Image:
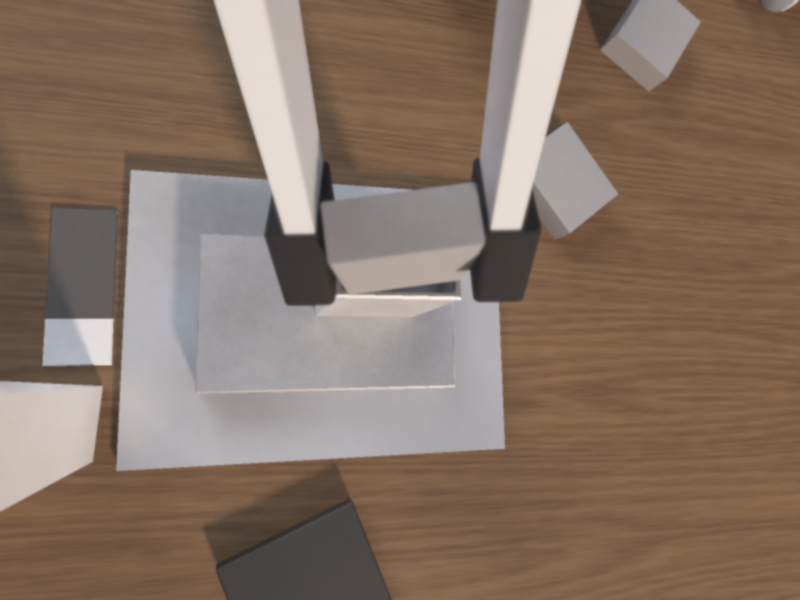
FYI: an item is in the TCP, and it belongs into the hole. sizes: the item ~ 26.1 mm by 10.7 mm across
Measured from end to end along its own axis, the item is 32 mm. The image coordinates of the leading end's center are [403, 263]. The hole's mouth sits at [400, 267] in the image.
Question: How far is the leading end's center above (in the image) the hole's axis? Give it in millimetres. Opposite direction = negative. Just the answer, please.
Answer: 0

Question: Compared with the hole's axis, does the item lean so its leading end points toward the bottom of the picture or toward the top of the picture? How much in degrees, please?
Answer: down, 0.7°

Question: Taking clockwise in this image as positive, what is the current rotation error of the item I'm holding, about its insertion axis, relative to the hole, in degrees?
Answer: -6.5°

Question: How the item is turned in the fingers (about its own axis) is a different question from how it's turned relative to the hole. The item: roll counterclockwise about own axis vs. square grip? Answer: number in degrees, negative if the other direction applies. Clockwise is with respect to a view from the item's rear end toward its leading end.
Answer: 6.6

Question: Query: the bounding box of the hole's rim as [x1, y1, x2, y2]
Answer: [341, 240, 456, 293]

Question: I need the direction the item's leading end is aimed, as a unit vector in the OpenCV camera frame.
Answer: [0.01, 0.15, 0.99]

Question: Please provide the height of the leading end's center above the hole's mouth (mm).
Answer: 4 mm

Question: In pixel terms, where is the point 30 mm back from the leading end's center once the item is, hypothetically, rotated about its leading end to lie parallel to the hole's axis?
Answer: [449, 229]

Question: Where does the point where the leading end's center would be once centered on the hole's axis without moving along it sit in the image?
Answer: [404, 264]

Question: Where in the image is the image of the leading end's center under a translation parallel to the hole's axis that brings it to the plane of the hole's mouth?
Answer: [399, 266]
